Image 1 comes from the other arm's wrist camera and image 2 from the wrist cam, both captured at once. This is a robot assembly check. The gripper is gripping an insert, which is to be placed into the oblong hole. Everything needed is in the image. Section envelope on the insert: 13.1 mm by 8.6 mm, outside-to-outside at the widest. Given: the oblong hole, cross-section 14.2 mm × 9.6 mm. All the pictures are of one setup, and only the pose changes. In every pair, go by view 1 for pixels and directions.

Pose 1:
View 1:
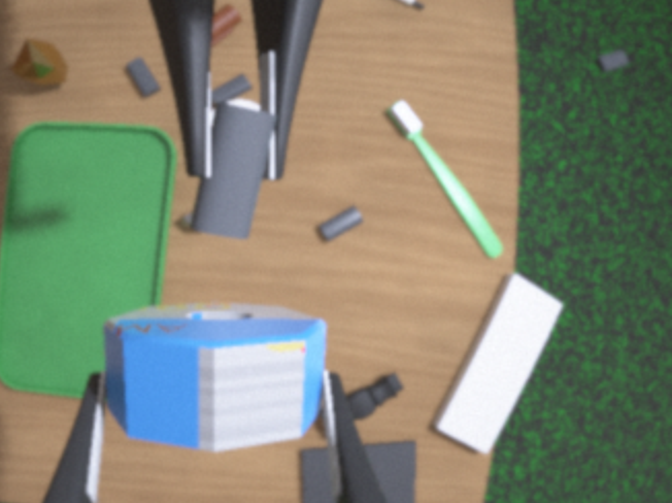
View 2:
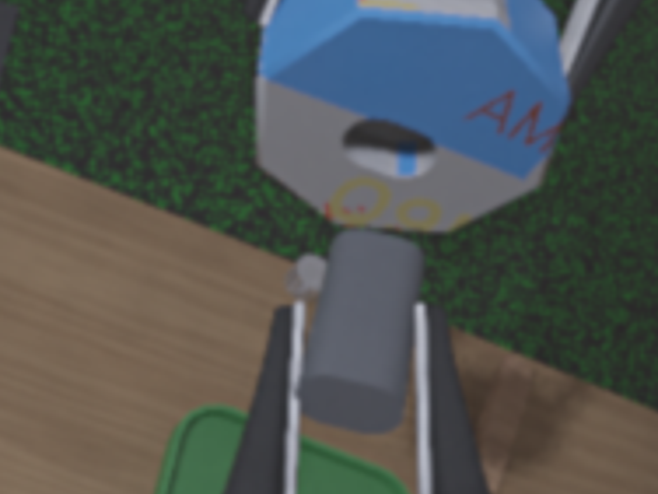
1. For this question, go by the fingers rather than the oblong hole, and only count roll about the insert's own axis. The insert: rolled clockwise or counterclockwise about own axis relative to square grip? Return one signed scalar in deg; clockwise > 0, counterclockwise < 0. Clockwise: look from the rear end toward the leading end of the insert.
11

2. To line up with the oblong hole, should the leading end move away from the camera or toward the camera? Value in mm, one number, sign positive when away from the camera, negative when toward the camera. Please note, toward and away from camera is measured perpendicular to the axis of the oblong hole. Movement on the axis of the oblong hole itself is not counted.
-3.7

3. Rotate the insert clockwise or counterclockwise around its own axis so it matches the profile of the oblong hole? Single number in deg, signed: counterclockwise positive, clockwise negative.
-16

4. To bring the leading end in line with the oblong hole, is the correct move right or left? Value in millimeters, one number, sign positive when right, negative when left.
0.2

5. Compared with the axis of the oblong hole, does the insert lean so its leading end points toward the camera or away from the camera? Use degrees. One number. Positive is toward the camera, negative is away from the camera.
-8

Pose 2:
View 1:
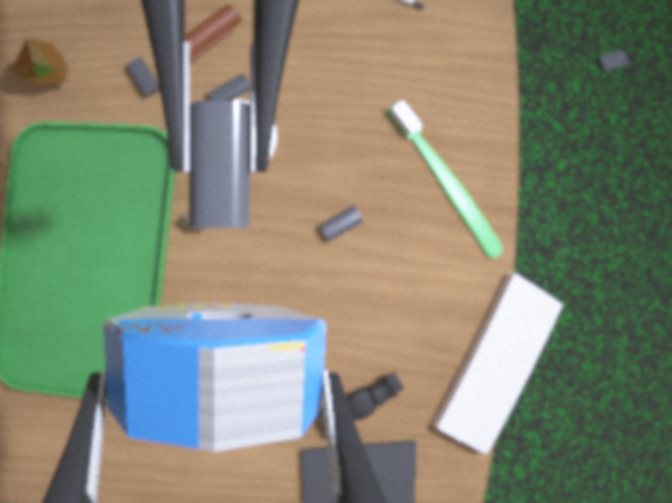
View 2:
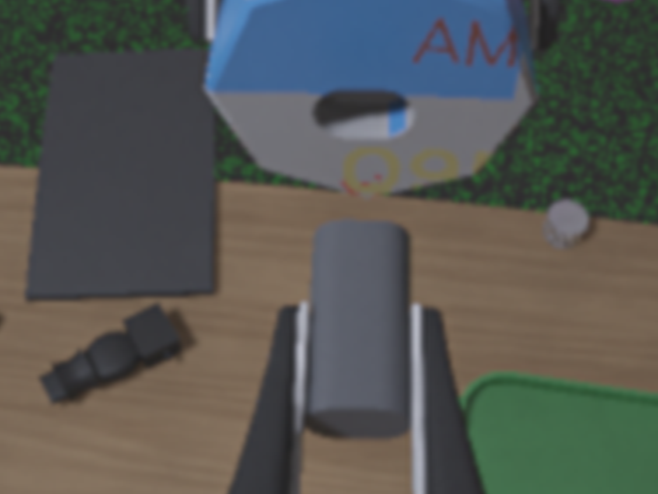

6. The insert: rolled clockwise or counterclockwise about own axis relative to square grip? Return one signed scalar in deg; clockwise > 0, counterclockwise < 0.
0

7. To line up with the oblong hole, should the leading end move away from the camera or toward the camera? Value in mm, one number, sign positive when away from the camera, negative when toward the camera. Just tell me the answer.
-4.9

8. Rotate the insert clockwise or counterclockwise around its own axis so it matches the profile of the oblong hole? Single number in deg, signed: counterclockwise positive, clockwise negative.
-1

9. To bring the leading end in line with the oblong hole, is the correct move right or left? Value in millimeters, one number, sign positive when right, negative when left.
0.2

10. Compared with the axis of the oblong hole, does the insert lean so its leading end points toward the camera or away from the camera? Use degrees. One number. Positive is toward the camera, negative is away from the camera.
1

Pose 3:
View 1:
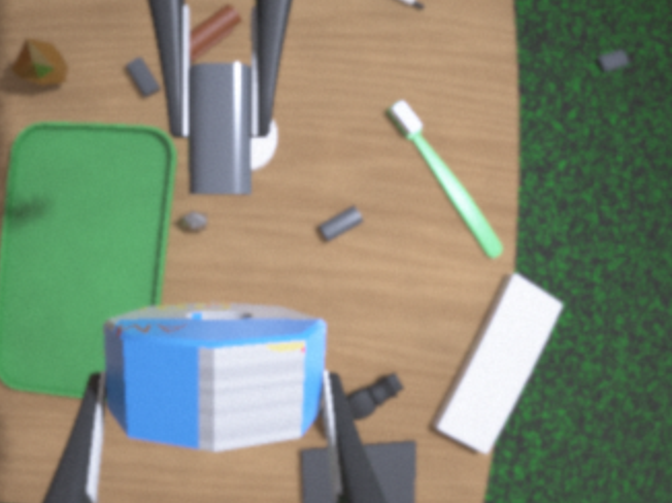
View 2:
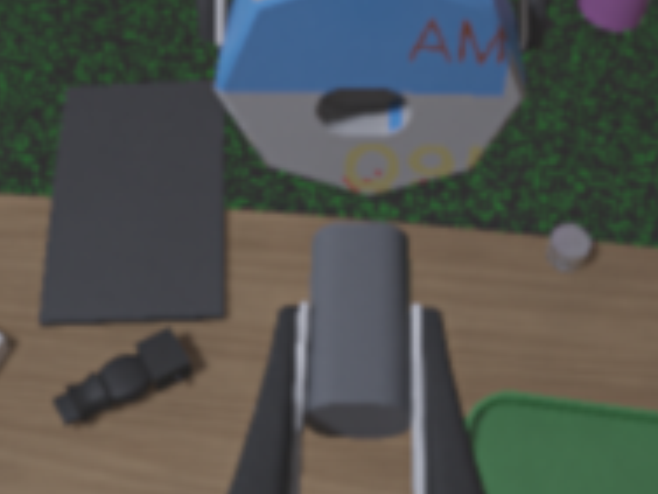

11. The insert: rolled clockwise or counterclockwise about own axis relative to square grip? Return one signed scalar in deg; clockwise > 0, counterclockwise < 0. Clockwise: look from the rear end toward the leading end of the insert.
0

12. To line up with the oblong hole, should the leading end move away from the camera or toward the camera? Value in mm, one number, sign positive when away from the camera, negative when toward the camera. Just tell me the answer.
0.0

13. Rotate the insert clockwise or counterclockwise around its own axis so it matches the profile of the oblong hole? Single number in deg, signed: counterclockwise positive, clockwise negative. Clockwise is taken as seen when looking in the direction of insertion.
0

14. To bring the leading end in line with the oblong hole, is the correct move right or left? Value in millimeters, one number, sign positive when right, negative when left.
0.0

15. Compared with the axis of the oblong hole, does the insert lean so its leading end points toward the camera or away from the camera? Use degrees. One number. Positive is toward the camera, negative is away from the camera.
0

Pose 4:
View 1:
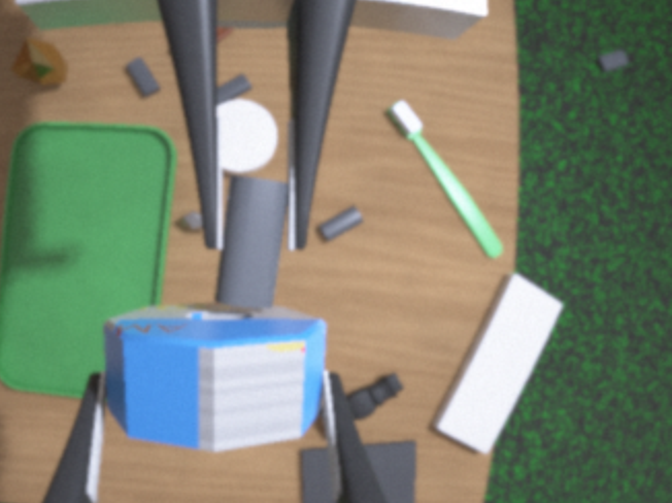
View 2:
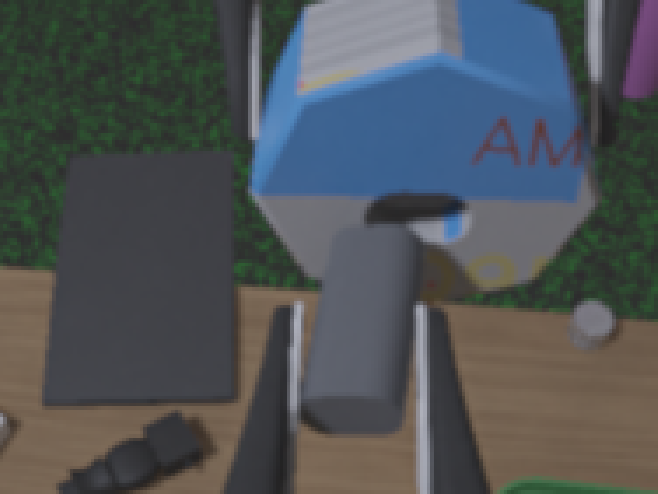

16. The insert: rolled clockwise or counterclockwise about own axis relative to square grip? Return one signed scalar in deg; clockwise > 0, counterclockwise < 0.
-12

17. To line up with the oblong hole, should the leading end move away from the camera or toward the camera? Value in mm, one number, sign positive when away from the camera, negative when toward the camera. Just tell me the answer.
-3.8

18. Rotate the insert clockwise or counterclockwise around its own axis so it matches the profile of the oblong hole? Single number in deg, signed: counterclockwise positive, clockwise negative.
-12

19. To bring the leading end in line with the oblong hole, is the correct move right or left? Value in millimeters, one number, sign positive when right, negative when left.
-5.1

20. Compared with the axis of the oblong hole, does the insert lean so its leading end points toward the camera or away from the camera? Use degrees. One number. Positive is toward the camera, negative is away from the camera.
0
